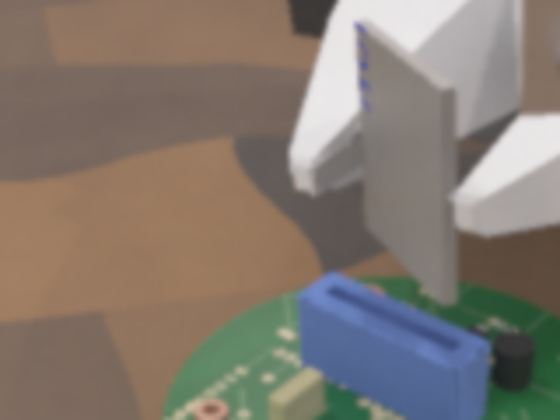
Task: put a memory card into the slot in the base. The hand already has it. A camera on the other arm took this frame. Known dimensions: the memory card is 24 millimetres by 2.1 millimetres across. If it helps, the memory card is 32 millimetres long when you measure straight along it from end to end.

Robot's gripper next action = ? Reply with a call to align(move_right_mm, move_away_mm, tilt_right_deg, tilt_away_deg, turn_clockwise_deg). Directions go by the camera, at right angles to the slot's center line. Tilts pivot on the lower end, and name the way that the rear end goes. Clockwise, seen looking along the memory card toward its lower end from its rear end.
align(-2.5, 2.3, 2, 0, -25)

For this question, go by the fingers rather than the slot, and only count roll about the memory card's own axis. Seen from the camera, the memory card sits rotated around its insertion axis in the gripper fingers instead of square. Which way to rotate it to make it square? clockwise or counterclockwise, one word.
counterclockwise

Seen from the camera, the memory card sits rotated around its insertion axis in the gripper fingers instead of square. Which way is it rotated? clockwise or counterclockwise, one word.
clockwise

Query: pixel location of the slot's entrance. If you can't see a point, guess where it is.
(391, 317)

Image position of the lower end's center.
(409, 263)

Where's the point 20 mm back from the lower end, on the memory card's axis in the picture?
(405, 137)

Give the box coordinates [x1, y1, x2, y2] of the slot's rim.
[323, 285, 463, 351]

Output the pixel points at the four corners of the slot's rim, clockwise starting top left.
(323, 292), (334, 285), (463, 343), (452, 351)

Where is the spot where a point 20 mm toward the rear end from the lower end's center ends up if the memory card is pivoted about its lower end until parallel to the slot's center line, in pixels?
(411, 137)

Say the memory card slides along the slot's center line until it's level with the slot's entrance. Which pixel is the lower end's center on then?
(407, 326)
